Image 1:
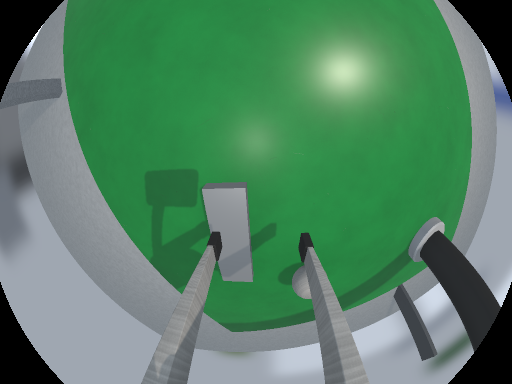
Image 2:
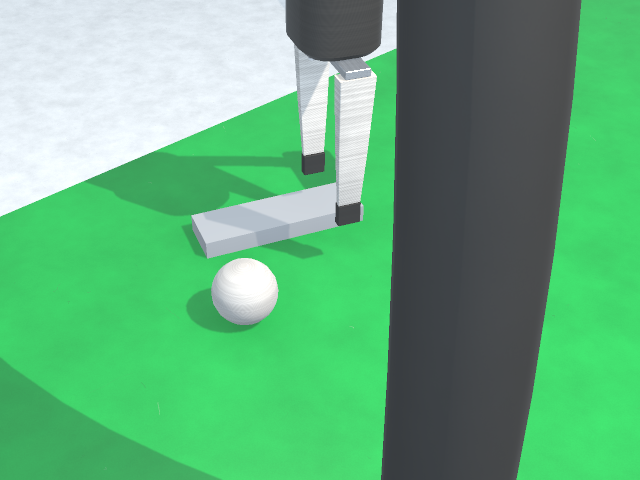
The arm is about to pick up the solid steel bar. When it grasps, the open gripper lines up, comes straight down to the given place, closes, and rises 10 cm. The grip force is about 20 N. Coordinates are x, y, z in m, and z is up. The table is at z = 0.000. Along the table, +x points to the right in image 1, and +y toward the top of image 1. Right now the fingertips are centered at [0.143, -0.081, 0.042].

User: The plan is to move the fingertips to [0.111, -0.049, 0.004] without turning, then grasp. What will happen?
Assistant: It swings in the fingers, since they grip too far from its center of mass.

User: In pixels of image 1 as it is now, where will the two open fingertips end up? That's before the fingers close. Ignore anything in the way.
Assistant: [195, 186] and [262, 186]

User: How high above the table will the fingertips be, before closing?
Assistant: 0.004 m

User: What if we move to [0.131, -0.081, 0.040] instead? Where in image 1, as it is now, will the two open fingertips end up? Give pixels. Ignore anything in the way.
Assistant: [209, 236] and [285, 238]
